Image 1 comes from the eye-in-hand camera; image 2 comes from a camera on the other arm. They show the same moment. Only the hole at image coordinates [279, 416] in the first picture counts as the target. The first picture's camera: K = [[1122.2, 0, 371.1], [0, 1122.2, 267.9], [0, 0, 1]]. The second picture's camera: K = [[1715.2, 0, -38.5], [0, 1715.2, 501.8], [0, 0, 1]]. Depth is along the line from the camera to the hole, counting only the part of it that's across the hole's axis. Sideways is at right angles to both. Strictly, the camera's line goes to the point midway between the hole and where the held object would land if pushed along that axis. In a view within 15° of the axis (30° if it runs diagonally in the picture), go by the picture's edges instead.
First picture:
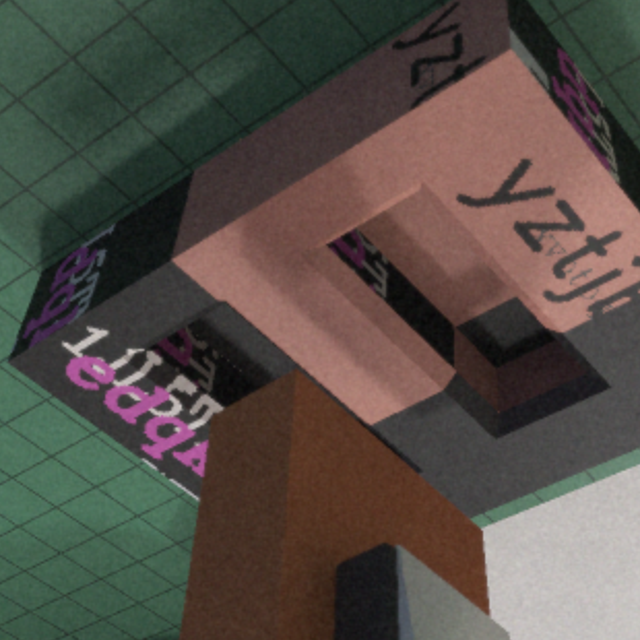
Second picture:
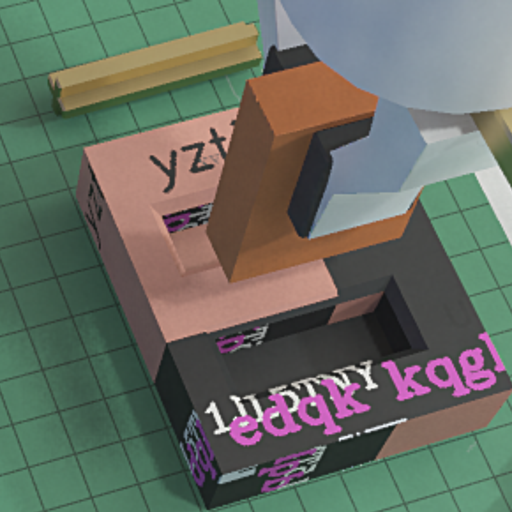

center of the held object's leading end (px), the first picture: (354, 474)
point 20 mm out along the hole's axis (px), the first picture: (262, 552)
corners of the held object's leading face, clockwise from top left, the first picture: (211, 414), (296, 367), (482, 529), (402, 565)
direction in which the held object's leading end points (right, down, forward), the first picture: [0.00, -0.65, 0.76]
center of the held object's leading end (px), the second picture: (303, 235)
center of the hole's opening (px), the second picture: (315, 338)
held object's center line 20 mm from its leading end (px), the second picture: (327, 167)
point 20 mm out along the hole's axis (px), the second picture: (342, 284)
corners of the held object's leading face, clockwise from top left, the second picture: (205, 232), (374, 187), (400, 237), (229, 284)
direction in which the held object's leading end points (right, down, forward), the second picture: [-0.03, 0.43, 0.90]
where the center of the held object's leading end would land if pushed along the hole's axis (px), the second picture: (284, 279)
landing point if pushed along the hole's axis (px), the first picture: (360, 371)
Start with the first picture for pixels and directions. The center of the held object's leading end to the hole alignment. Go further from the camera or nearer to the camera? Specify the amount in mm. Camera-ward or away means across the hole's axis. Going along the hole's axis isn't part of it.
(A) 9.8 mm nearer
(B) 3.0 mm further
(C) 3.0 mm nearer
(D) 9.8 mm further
D
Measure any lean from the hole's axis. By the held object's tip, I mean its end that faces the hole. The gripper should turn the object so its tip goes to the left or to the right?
So the tip goes to the right.
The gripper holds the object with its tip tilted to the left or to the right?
The tip is tilted to the left.
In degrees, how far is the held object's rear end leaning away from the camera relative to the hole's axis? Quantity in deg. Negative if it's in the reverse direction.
-2
